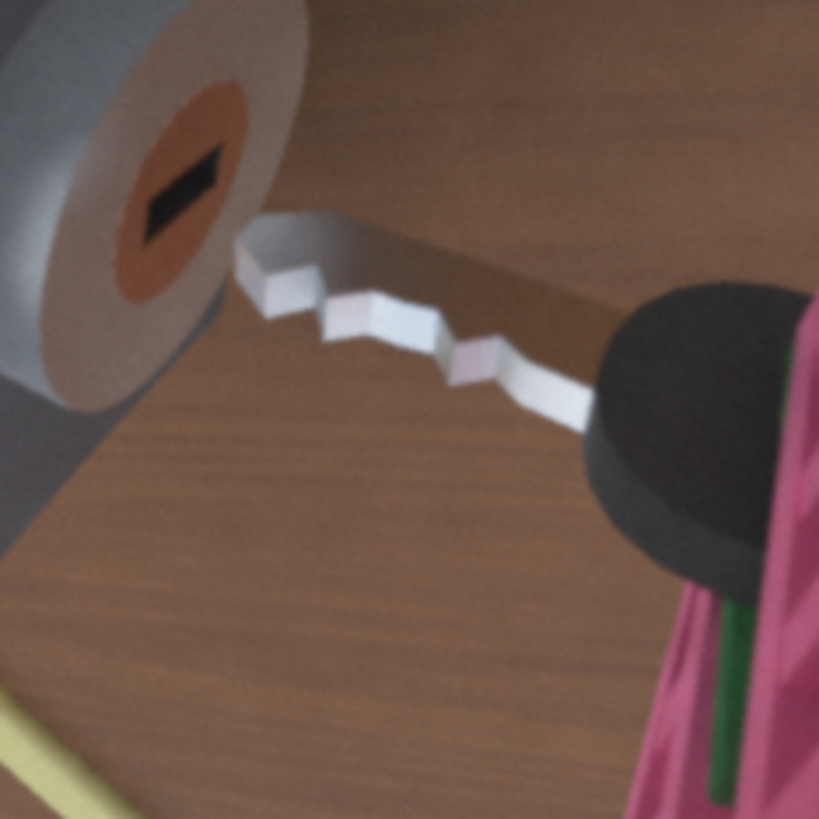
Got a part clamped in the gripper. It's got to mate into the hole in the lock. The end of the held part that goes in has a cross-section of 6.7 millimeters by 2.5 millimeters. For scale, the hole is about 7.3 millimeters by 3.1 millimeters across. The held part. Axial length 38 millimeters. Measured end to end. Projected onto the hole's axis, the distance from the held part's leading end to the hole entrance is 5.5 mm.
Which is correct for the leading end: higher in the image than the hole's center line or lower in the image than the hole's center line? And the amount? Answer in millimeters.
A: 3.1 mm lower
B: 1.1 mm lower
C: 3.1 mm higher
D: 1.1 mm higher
B
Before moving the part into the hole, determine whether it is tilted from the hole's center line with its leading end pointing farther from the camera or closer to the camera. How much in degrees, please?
5 deg farther
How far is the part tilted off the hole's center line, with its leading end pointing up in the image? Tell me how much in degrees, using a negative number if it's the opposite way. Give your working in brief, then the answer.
Leading end at (245, 247)
20 mm back along its center line: (614, 374)
If it were straight, that would be at (600, 416)
The difference has a component of 44.2 px up in the image
At about 20.99 px/mm, that's 44.2 / 20.99 = 2.1 mm
Its back end leans asin(2.1 / 20) = 6° that way, so its leading end points down in the image
Answer: -6
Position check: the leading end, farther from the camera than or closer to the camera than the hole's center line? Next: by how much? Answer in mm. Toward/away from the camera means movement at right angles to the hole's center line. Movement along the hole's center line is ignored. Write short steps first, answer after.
Leading end at (245, 247), hole at (183, 192)
Gap along the axis ≈ 5.5 mm
Pushed straight in, it lands at (157, 204)
Its miss has a component of 17.9 px closer to the camera
Scale that way ≈ 7.38 px/mm
Offset = 17.9 / 7.38 = 2.4 mm
Answer: 2.4 mm closer
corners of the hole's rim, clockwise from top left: (147, 200), (223, 138), (215, 185), (141, 249)
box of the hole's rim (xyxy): [141, 138, 223, 249]
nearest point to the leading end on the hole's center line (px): (269, 233)
